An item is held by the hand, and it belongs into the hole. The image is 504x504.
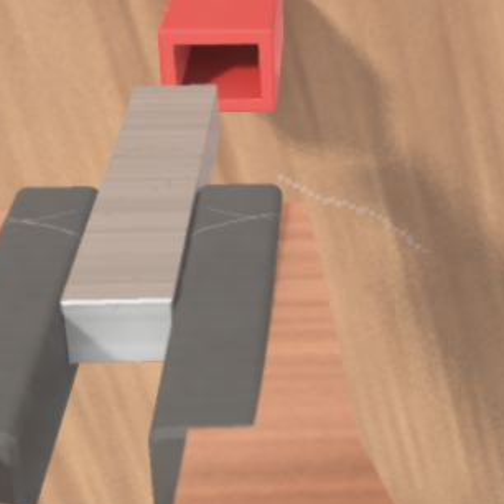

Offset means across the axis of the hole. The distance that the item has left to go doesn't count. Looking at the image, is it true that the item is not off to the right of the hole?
Yes
